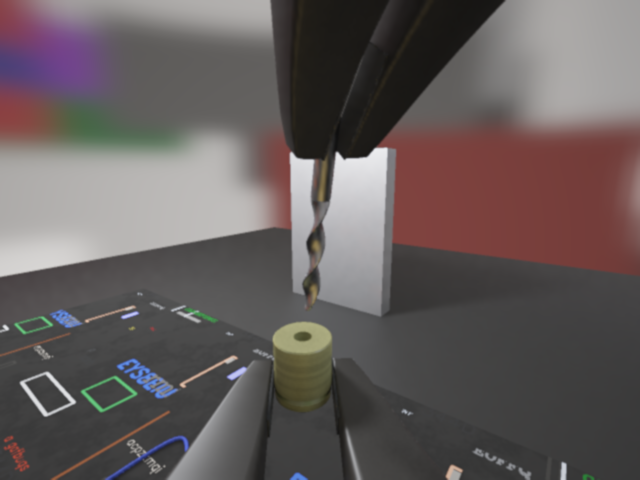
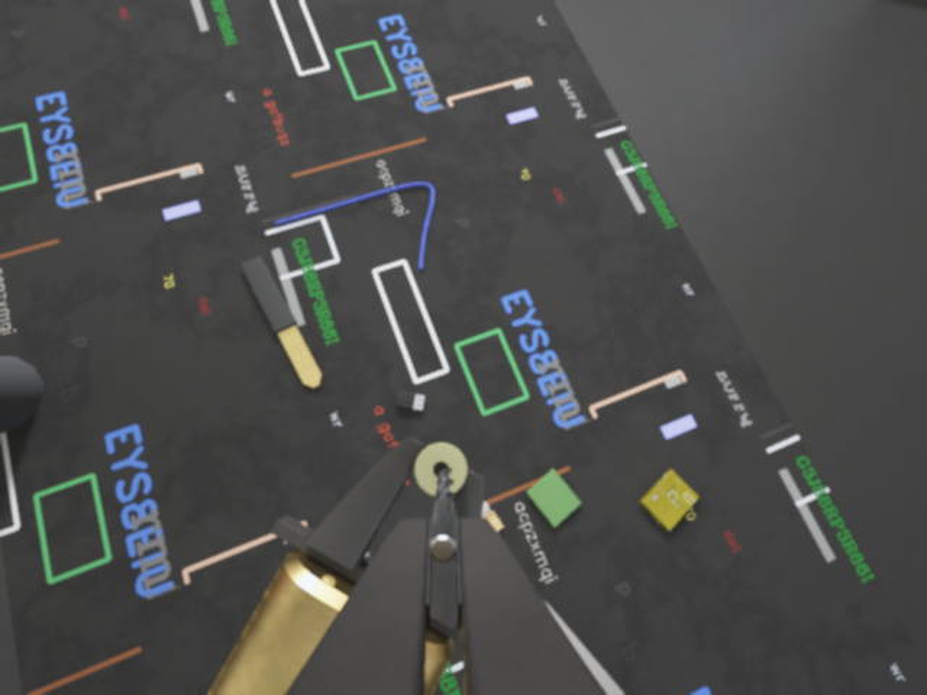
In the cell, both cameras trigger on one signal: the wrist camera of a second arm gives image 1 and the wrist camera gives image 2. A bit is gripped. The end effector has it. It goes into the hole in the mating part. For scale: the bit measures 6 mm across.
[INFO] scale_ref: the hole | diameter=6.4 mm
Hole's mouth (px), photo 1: (302, 336)
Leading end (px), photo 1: (309, 305)
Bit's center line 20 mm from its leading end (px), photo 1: (314, 253)
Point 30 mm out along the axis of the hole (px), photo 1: (302, 252)
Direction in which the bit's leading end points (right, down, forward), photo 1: [-0.10, 0.89, 0.44]
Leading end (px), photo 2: (445, 474)
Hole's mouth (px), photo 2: (441, 469)
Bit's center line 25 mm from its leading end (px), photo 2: (445, 494)
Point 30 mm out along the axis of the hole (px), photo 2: (440, 472)
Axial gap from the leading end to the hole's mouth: 12 mm
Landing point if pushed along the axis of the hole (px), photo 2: (445, 473)
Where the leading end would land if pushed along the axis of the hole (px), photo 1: (309, 336)

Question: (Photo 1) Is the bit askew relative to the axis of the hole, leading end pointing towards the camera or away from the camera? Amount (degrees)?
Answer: 11° away

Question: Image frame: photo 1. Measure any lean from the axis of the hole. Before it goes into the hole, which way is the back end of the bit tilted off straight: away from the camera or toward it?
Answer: The back end is tilted 11° toward the camera.

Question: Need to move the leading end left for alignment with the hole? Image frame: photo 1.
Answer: Yes

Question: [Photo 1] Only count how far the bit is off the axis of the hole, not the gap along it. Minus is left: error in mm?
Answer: 2 mm

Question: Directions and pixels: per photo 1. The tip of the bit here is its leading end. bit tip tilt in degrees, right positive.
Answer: -5

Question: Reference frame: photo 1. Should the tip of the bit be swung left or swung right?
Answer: It should be swung right.

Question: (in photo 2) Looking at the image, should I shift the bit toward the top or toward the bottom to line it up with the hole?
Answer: Shift it toward the top of the image.

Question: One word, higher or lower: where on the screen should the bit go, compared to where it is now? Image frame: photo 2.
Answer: higher
